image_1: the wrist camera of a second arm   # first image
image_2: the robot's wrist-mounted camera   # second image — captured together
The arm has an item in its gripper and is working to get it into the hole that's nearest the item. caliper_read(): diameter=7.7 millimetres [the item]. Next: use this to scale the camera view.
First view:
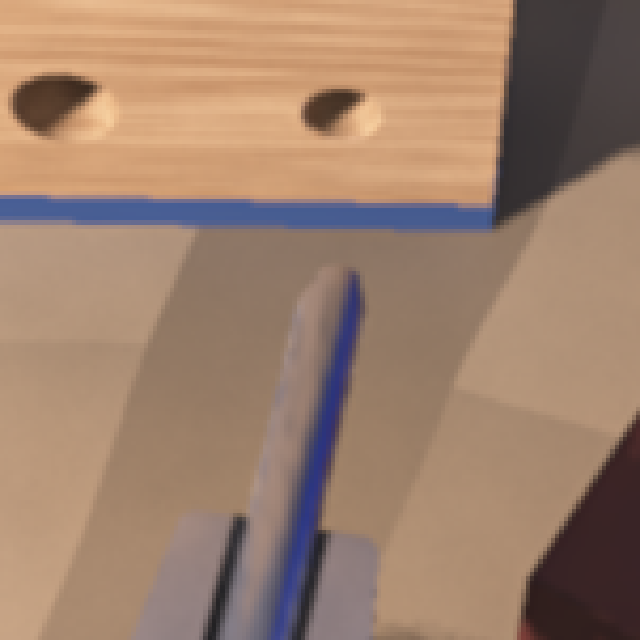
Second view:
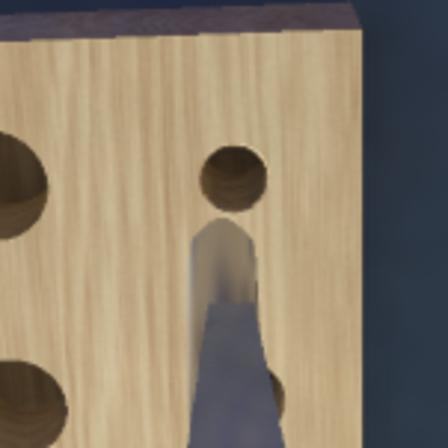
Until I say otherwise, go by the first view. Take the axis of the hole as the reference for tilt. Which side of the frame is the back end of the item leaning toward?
Left
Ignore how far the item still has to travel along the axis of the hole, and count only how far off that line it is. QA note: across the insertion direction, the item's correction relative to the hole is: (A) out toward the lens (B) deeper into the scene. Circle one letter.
B
